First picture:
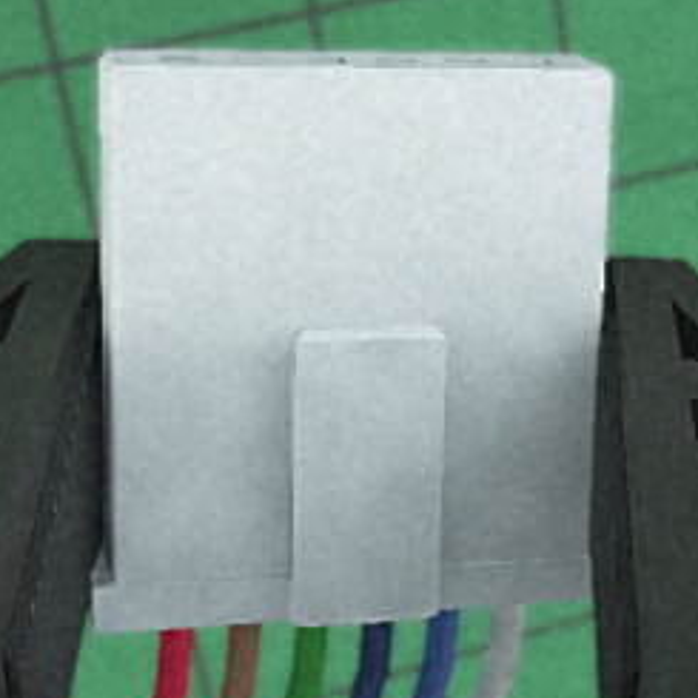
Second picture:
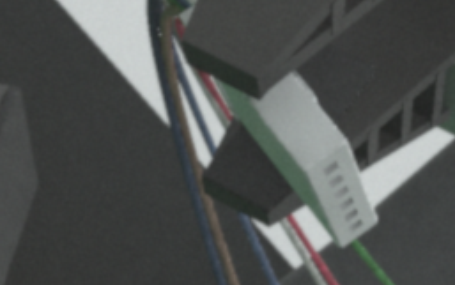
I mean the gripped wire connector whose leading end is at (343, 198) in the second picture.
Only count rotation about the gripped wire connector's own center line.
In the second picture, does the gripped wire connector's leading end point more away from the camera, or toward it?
Toward

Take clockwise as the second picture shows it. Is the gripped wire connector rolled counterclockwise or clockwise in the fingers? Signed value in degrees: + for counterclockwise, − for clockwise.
+13
